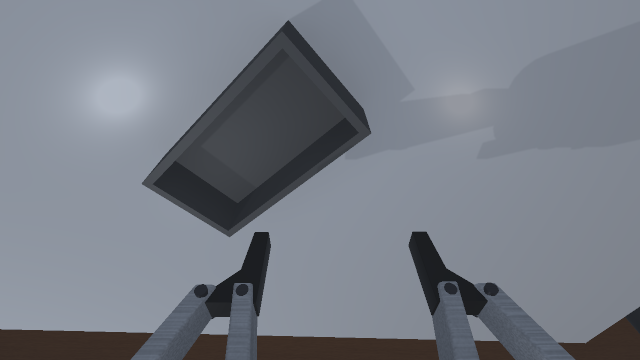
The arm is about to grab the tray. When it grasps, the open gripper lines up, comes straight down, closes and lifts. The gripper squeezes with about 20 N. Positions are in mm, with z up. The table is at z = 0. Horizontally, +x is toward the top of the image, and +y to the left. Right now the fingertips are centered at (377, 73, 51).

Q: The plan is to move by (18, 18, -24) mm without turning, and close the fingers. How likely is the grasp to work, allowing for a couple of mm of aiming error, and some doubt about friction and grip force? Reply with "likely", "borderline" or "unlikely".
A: borderline

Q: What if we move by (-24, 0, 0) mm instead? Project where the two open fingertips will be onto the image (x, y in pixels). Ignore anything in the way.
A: (274, 269) and (401, 269)

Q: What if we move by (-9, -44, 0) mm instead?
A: (361, 251) and (495, 251)

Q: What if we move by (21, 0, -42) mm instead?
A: (276, 154) and (397, 154)

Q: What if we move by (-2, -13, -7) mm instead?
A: (298, 232) and (432, 231)
